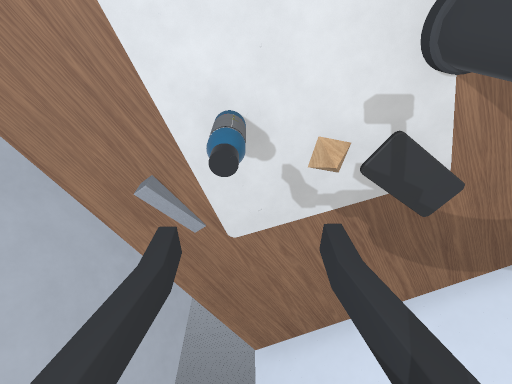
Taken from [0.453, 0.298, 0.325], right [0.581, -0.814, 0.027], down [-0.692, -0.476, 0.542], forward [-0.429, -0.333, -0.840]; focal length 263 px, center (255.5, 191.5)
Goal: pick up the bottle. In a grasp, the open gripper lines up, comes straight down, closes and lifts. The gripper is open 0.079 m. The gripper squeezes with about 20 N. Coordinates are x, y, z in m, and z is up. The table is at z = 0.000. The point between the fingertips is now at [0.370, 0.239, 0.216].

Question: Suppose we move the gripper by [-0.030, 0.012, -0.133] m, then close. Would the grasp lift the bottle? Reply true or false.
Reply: true

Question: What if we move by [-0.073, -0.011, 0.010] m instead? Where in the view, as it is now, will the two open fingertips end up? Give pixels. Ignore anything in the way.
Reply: [140, 326] and [260, 322]

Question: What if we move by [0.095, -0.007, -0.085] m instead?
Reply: [279, 71] and [394, 70]

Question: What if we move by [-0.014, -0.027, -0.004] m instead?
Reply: [209, 268] and [335, 265]

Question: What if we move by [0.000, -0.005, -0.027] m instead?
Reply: [195, 214] and [316, 212]
